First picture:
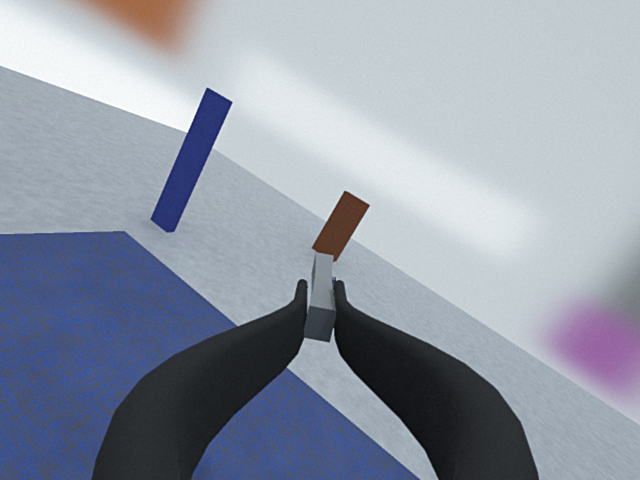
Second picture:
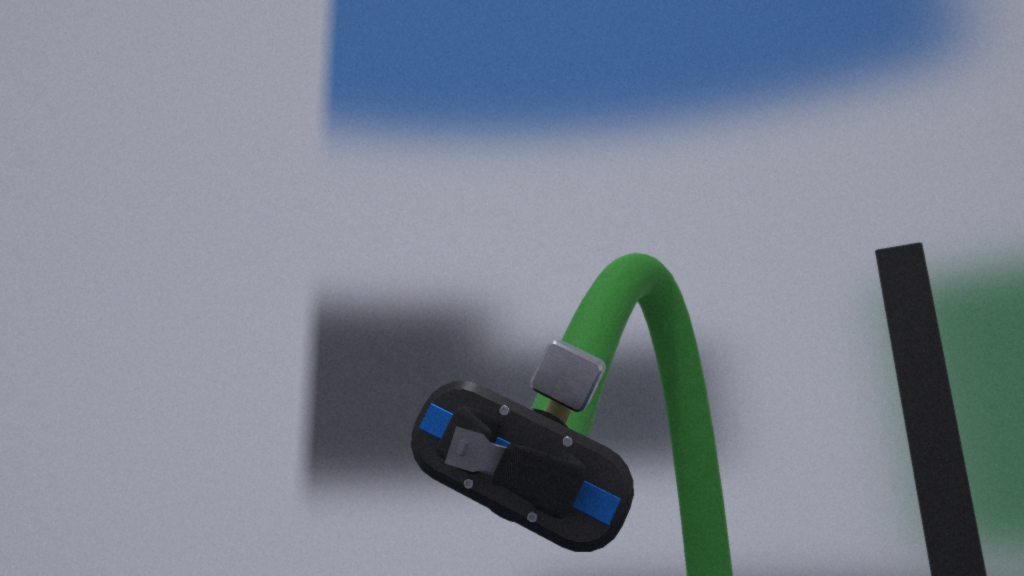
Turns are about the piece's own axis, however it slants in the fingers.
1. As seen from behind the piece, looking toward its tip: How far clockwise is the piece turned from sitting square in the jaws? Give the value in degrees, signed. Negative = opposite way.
10

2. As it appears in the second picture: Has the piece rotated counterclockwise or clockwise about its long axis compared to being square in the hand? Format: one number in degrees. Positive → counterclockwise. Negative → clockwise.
10

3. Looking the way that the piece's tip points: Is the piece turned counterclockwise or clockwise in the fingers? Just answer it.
Clockwise

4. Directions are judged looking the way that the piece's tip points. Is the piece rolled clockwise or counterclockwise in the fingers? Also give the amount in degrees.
Clockwise, 10°
